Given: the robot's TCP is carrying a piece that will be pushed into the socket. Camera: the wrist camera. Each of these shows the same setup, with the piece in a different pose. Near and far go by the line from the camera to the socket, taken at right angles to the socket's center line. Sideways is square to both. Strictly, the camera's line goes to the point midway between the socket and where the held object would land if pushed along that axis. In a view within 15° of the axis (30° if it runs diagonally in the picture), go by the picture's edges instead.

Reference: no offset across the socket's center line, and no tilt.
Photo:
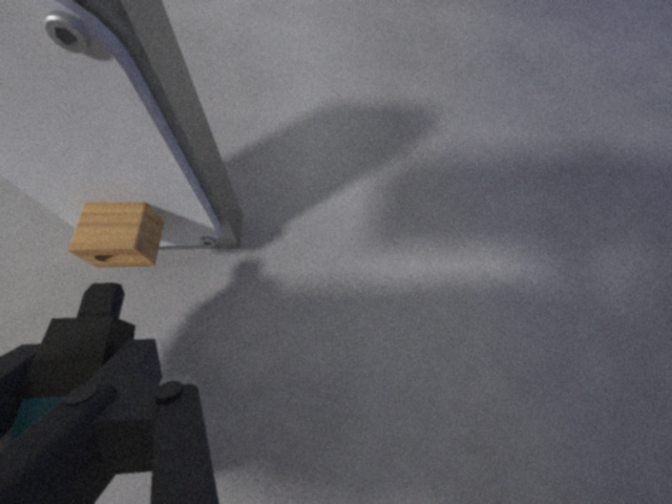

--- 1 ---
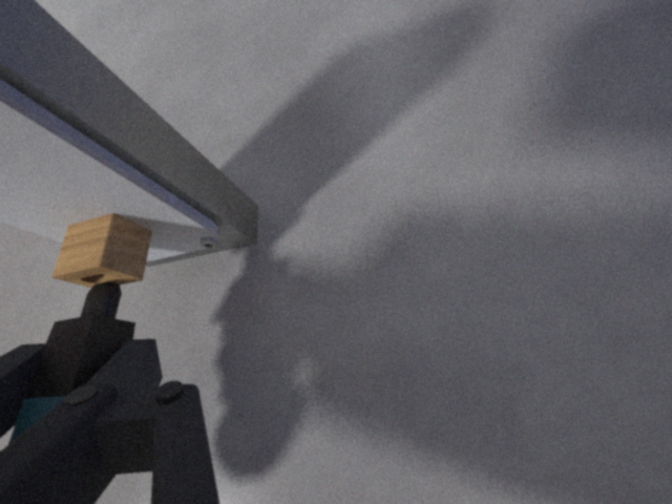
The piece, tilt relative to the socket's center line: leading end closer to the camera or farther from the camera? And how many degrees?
1° farther

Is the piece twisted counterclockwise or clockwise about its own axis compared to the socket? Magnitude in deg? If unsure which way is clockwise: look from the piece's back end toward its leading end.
2° counterclockwise

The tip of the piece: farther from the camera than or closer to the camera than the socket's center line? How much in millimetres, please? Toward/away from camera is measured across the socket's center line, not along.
1.8 mm farther

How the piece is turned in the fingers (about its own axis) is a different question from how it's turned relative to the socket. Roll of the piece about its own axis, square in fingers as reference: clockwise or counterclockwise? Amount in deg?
24° counterclockwise
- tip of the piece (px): (106, 284)

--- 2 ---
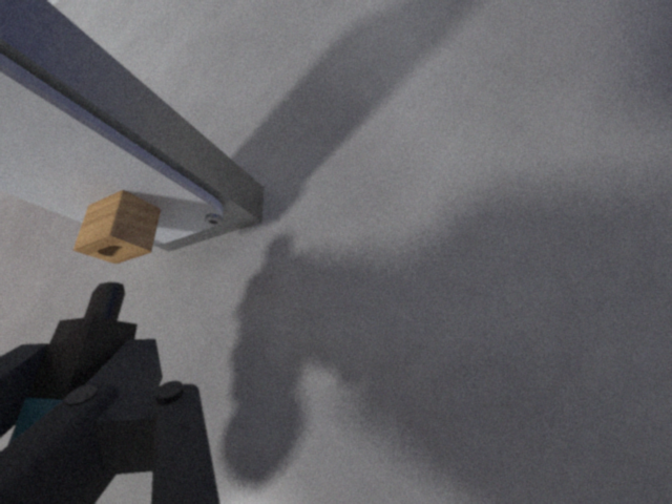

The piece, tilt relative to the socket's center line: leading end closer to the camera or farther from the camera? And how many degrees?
4° closer

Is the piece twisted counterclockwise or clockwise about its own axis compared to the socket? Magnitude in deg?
1° clockwise

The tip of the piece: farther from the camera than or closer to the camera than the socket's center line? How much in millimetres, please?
3.7 mm closer

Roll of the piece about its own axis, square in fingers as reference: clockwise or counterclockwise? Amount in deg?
29° counterclockwise
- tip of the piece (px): (111, 284)

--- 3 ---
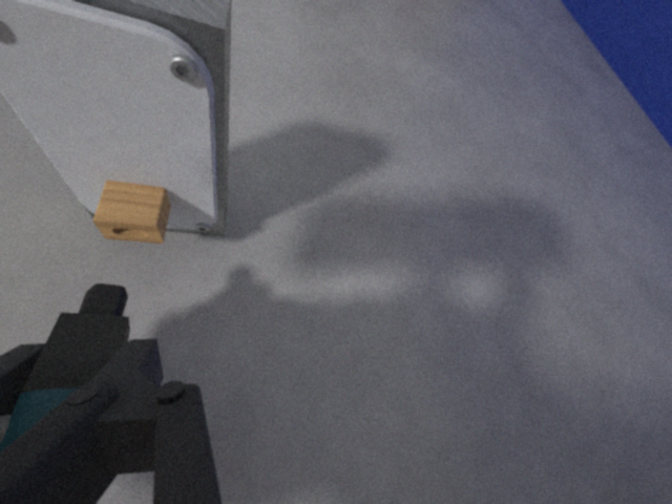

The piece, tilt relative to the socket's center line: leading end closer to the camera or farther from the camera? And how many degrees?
7° farther

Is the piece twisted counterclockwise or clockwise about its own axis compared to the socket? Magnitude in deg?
10° clockwise

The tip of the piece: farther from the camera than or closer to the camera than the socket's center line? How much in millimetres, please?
5.0 mm closer

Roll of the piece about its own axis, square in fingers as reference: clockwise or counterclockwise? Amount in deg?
24° clockwise
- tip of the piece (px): (110, 286)

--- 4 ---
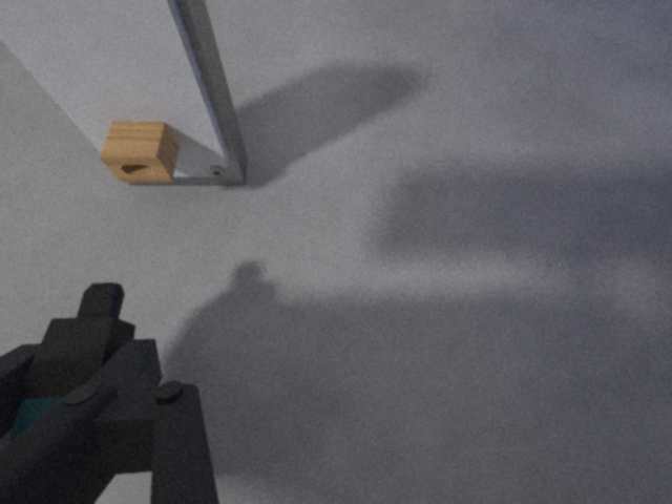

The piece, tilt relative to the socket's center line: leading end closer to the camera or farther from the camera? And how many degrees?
0°

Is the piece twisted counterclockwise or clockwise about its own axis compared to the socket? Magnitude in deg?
0°

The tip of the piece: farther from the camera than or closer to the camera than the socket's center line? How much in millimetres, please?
0.0 mm

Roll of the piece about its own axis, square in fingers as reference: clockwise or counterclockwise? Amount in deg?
0°
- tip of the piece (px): (106, 284)
